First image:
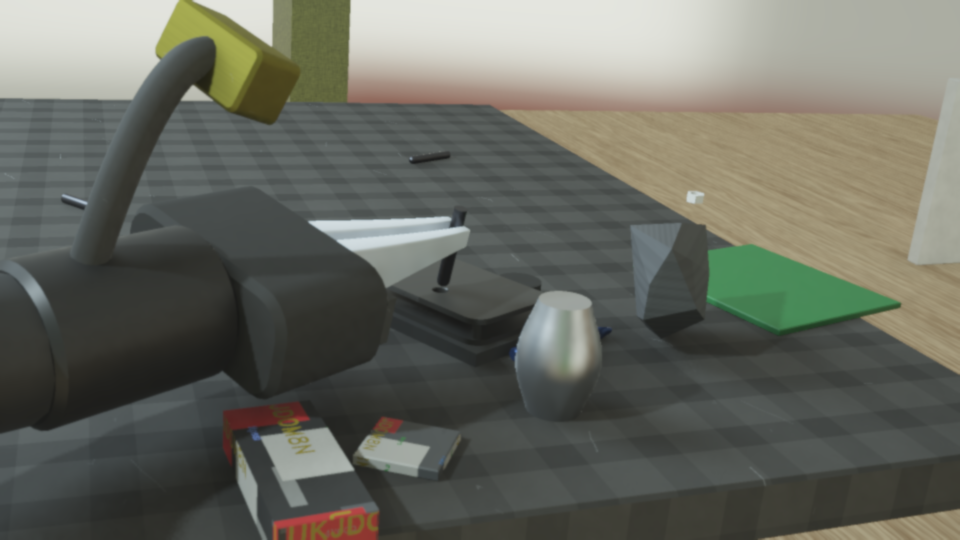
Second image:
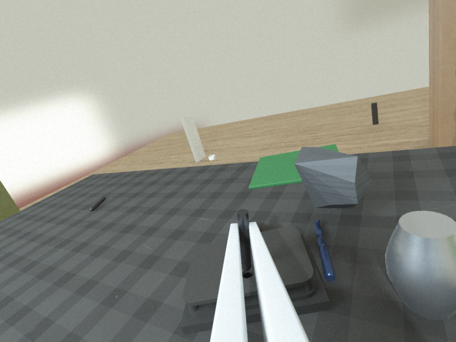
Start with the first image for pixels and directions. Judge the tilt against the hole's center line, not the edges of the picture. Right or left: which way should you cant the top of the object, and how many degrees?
Left, 8 degrees
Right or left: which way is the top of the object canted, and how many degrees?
Right, 8 degrees
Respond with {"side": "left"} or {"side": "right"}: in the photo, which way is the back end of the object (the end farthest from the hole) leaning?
{"side": "right"}
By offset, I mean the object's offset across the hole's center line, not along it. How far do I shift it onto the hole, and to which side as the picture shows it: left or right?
0.8 mm to the left
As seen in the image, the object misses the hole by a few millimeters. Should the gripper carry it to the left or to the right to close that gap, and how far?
To the left, 0.8 mm
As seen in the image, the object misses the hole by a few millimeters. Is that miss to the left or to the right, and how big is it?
To the right, 0.8 mm
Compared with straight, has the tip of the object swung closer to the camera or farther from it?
farther
